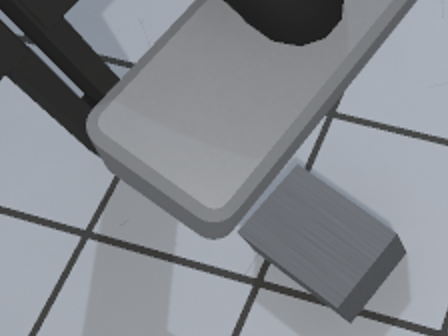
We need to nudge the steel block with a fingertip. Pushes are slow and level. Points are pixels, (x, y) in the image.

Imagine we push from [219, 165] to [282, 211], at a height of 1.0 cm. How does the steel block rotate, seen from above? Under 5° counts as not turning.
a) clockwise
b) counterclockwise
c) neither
c
